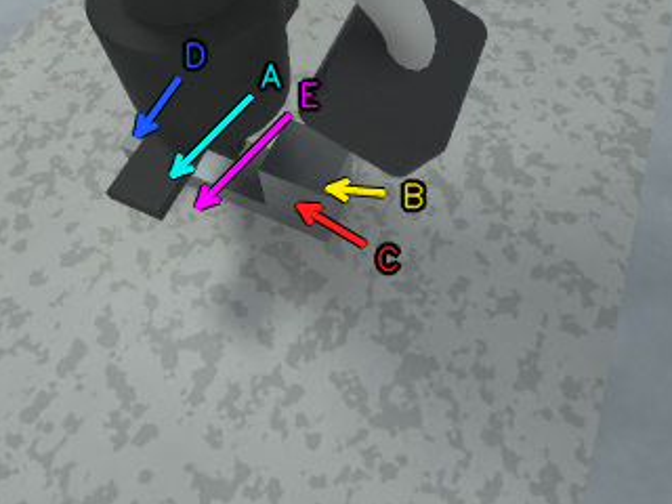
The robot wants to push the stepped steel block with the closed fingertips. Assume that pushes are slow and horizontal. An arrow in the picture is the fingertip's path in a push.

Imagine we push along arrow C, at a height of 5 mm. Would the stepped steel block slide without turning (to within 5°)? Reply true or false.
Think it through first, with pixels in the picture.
The push goes from (363, 243) to (300, 206).
In the picture, it goes mostly left.
The center of mass is at (261, 171). Projected to the push's height, it's at (263, 184).
The push's line passes through the center of mass.
Pushing left, through the center of mass, slides it with almost no turn.
Answer: true
